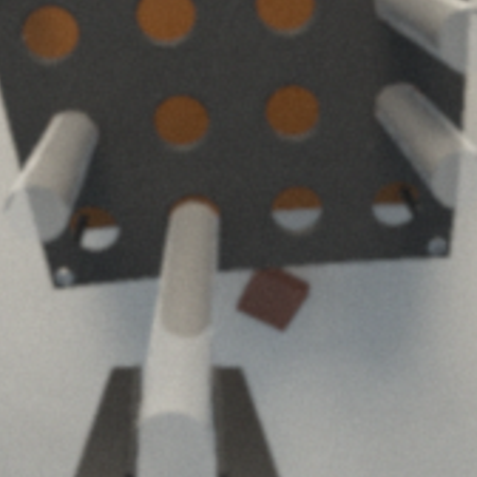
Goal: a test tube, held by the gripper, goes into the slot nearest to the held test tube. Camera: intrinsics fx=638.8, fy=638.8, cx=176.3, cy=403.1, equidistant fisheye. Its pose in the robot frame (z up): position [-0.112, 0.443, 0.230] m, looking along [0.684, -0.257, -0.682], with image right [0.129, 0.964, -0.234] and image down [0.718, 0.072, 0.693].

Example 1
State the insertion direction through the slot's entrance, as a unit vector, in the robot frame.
[0.00, -0.21, -0.98]
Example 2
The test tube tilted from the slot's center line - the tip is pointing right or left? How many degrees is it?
2 degrees right
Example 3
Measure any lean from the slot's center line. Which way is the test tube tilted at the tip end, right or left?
Right
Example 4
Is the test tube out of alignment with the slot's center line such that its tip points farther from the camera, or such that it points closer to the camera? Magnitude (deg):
1 degree farther
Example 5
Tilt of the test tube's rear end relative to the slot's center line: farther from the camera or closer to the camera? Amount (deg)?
1 degree closer
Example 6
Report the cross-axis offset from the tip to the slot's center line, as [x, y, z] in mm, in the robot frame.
[-1.1, 0.0, 0.0]
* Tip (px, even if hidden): [194, 222]
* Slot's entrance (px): [194, 218]
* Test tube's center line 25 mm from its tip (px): [190, 263]
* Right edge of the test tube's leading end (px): [215, 223]
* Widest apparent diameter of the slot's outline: 50 px
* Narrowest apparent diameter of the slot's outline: 43 px
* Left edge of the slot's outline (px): [169, 218]
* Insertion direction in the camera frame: [0.02, -0.69, 0.72]
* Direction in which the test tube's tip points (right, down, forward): [0.07, -0.68, 0.73]
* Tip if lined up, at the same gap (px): [194, 219]
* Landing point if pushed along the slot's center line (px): [194, 222]
